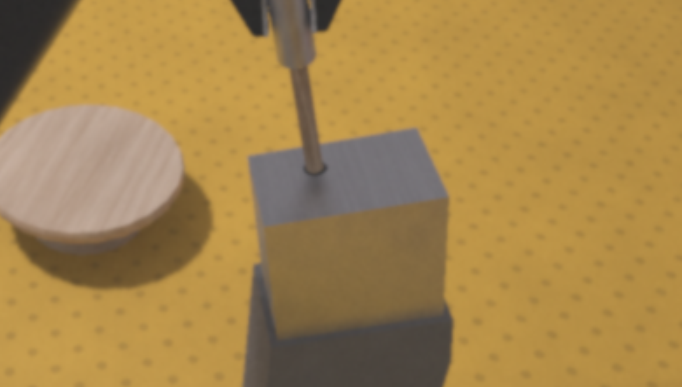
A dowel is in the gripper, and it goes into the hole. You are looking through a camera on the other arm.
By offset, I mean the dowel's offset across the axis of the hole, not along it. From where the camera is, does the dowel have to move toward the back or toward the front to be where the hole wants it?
back

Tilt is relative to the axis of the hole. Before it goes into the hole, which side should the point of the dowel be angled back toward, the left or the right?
It should be angled back toward the left.
